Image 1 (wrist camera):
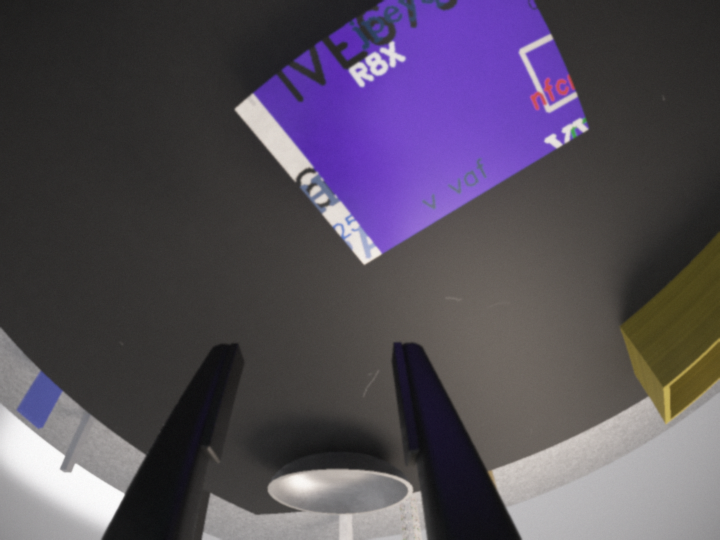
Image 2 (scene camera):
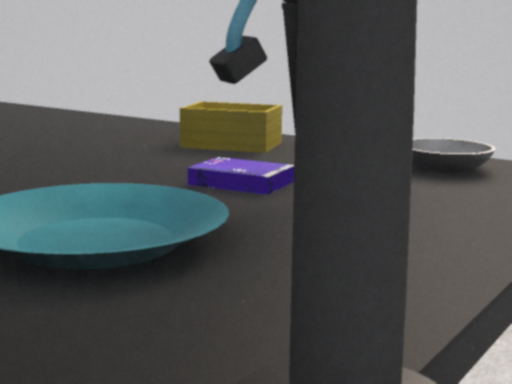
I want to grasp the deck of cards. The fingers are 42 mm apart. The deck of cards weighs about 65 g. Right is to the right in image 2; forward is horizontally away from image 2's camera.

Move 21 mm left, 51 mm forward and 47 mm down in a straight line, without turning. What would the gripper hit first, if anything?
The table
